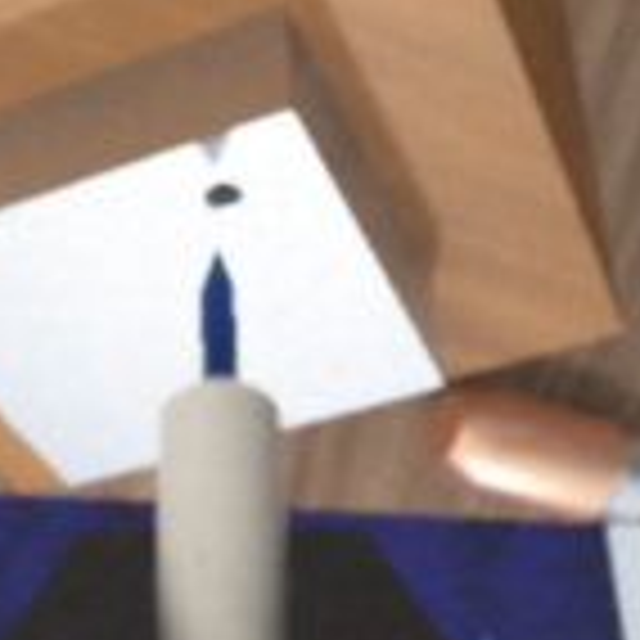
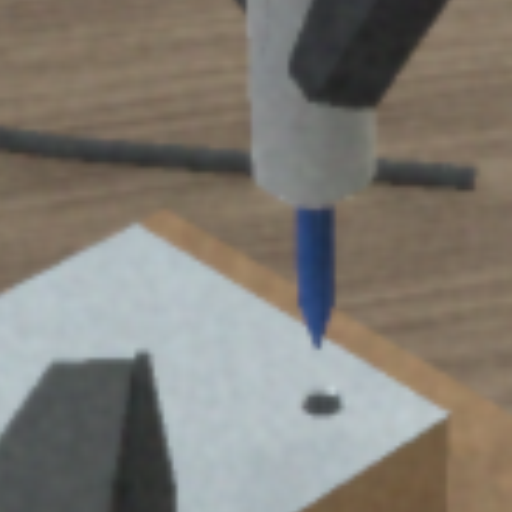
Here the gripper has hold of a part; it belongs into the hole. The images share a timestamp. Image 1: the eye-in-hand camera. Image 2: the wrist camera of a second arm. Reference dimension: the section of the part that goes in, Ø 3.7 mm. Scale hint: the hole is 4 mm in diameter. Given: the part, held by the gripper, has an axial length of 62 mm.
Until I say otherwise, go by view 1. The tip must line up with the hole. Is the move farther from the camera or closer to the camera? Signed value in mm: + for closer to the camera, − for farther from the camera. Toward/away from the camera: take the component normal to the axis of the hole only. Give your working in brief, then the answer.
View 1: tip at (217, 246), hole at (224, 197)
View 2: tip at (317, 347), hole at (322, 401)
Let g be the gap along the axis, d the offset away from view 1's camera, and s the offset to the right in view 1
s ≈ -0.7 mm
In view 1 it looks 4.7 mm out along the axis: 0.72 g + 0.69 d = 4.7
In view 2 it looks 5.3 mm out along the axis: 0.78 g - 0.2 d - 0.59 s = 5.3
Solving: g = 6.3 mm, d = 0.2 mm
So: +0.2

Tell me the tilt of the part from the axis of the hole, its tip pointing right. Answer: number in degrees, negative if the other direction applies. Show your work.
Tip at (217, 246)
30 mm back along its center line: (221, 504)
If it were straight, that would be at (221, 504)
The difference has a component of 0.0 px left
At about 11.4 px/mm, that's 0.0 / 11.4 = 0.0 mm
Its rear end leans asin(0.0 / 30) = 0° that way
So: 0

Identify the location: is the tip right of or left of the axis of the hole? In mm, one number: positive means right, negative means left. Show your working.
Tip at (217, 246), hole at (224, 197)
Gap along the axis ≈ 6.3 mm
Pushed straight in, it lands at (216, 198)
Its miss has a component of 7.2 px left
Scale that way ≈ 10.05 px/mm
Offset = 7.2 / 10.05 = 0.7 mm
So: -0.7
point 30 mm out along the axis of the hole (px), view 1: (228, 444)
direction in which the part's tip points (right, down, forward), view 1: [-0.01, -0.85, 0.53]
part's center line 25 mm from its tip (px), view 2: (313, 128)
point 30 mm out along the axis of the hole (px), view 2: (317, 144)
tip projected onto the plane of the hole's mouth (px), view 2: (318, 398)
